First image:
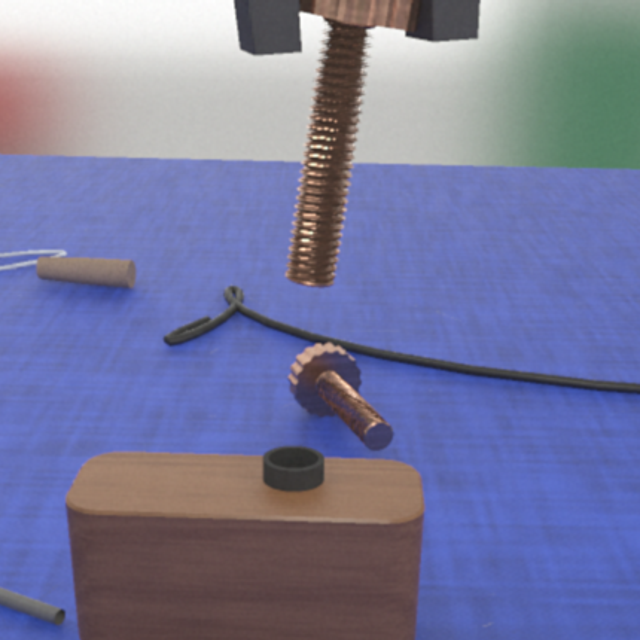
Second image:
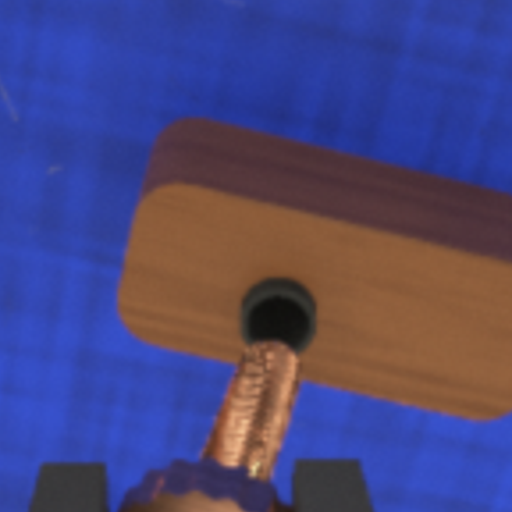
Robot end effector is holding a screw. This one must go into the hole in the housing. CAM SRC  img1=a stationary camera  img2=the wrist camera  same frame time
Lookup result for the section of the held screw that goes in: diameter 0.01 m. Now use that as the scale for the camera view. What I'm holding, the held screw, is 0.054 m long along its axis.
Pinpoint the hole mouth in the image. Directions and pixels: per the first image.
[293, 457]
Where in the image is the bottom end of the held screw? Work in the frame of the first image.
[309, 280]
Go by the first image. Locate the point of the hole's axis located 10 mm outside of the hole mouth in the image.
[293, 416]
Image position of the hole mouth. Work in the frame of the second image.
[278, 324]
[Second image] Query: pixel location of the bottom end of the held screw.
[271, 369]
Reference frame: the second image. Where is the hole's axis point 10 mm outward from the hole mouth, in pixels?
[276, 350]
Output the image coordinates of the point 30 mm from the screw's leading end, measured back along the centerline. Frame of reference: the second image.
[234, 471]
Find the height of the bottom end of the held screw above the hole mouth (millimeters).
44 mm
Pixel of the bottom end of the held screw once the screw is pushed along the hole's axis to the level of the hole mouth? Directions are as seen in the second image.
[278, 251]
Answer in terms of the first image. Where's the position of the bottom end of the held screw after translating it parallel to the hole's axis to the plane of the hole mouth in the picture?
[306, 484]
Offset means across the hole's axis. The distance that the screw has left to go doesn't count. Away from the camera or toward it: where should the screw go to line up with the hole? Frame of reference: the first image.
Away from it
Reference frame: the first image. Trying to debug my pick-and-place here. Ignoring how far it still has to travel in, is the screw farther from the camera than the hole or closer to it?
Closer
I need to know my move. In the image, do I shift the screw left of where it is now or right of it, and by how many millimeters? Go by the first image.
Left of it, 3 mm
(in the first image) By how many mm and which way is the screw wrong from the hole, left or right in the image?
3 mm right
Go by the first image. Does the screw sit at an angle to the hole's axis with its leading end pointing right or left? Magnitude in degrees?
left, 7.9 degrees
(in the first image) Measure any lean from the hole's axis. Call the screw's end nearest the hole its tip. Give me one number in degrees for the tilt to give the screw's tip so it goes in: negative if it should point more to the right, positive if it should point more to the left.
-7.9°
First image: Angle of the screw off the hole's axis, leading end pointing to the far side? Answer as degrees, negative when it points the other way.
-1.3
